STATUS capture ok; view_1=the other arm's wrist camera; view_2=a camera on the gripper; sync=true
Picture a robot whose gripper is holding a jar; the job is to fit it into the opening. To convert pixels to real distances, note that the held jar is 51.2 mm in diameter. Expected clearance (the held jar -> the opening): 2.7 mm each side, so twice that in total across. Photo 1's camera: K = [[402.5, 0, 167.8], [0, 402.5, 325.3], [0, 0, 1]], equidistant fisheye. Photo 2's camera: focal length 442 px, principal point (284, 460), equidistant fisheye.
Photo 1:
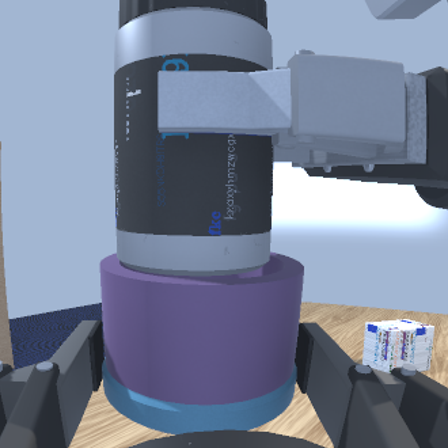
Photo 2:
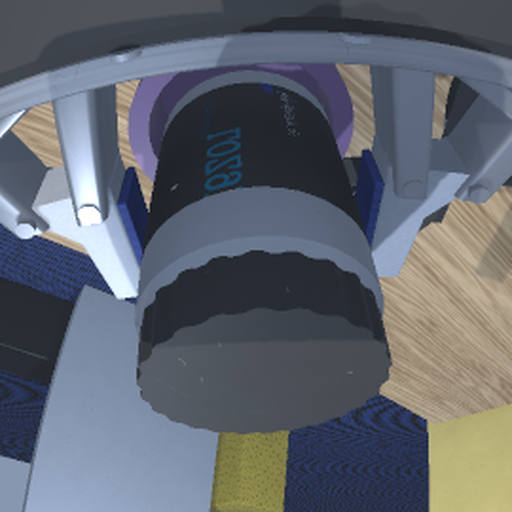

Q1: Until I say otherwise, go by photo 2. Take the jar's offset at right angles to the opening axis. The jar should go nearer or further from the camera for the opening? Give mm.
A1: Nearer, 3.1 mm.
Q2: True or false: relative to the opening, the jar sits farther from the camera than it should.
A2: True
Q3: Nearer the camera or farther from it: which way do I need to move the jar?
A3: Nearer the camera.
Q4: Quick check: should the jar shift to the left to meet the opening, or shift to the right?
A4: It should shift to the left.
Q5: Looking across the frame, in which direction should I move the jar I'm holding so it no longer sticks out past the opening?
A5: To the left.
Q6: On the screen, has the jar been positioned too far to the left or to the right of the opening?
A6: It has been positioned too far to the right.
